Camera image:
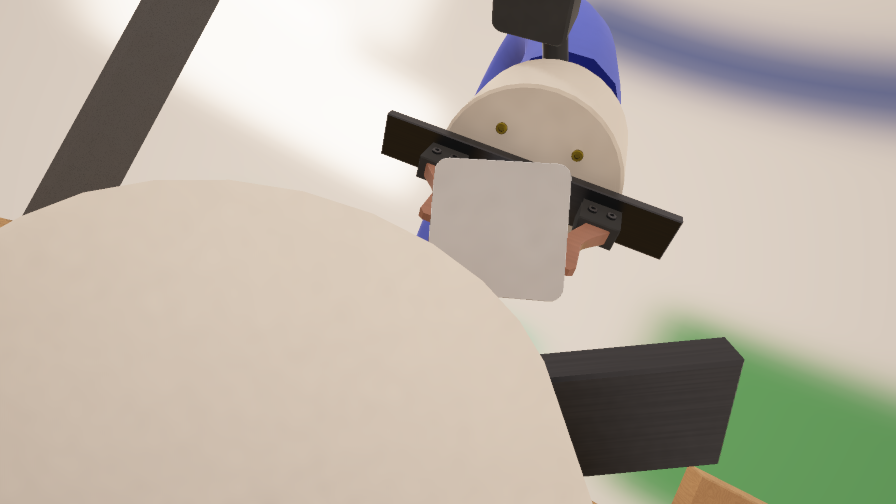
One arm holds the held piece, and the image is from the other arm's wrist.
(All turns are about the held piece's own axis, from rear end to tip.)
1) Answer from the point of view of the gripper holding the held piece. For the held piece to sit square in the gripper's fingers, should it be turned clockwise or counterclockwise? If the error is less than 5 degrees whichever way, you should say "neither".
counterclockwise

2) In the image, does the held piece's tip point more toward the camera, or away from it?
toward

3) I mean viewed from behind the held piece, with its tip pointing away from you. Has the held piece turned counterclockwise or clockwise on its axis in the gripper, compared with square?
clockwise
